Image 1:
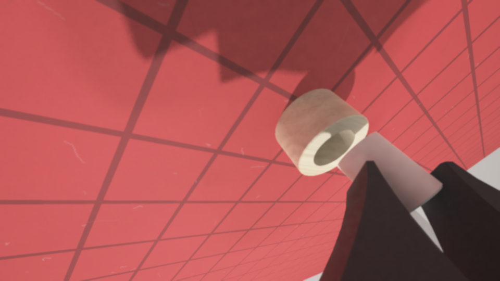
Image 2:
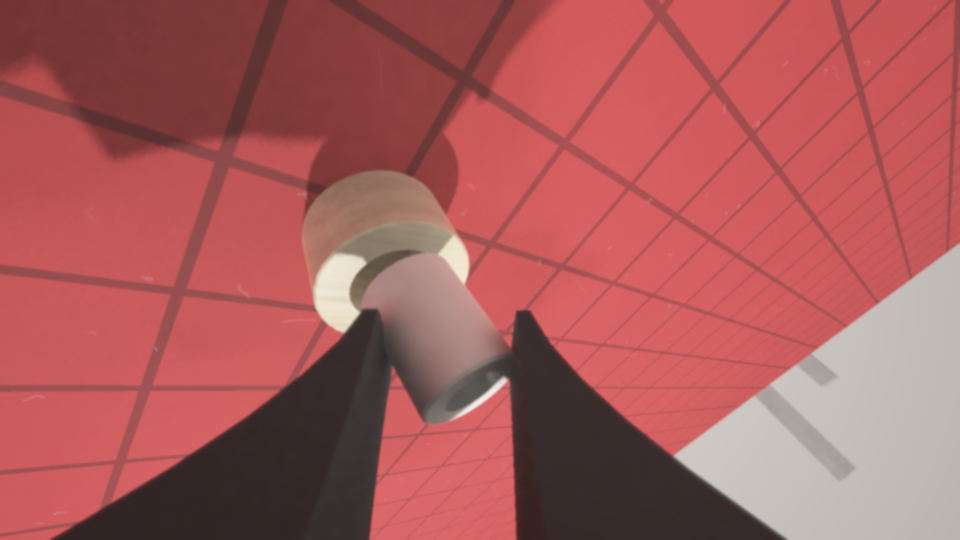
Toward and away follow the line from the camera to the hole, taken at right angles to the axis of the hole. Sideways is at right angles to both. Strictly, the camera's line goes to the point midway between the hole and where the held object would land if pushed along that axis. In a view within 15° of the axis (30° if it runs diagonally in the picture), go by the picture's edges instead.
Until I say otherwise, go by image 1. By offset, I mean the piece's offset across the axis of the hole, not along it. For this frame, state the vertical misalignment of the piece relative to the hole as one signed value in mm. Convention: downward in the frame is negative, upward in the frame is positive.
+5 mm
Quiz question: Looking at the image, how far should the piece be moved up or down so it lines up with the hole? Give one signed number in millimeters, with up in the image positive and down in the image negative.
-5 mm
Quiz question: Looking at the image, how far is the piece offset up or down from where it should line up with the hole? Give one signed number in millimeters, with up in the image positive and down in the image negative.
+5 mm
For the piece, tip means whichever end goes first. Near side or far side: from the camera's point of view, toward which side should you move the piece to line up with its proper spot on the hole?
Far side
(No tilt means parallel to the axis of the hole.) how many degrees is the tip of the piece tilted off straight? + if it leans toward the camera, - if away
+12°
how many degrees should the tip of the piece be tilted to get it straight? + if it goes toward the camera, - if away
-12°
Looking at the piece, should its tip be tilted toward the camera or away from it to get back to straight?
away
